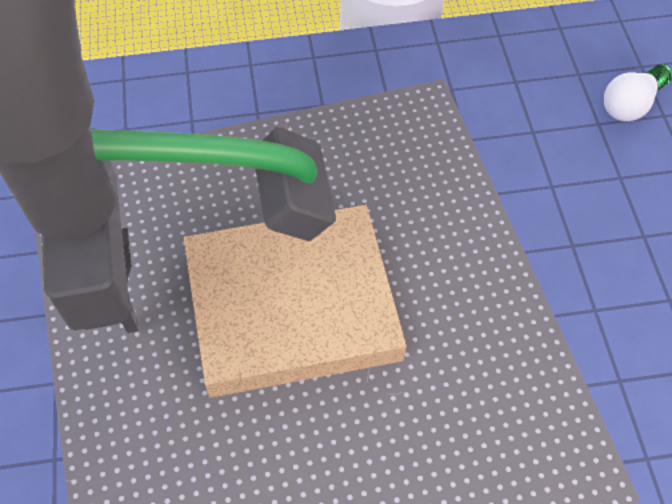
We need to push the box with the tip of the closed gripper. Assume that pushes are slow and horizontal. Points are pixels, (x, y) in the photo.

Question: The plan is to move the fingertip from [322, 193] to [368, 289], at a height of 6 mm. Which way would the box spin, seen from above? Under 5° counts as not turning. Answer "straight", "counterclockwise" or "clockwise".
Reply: clockwise

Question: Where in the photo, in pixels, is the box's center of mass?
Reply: [291, 297]

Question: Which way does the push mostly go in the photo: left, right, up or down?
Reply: down
